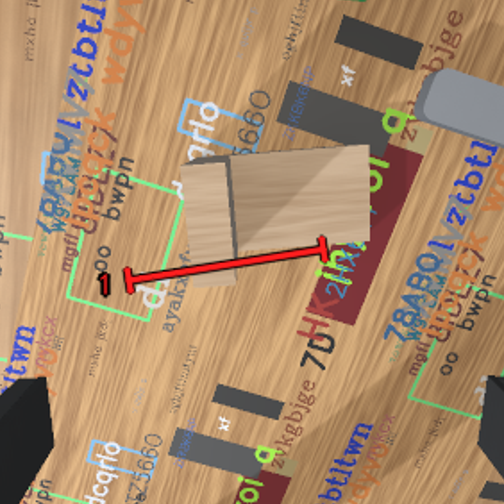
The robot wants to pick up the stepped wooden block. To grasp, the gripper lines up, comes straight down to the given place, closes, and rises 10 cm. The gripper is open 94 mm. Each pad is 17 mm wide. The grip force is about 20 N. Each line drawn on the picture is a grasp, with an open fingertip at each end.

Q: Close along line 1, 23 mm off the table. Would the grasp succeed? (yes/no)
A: yes
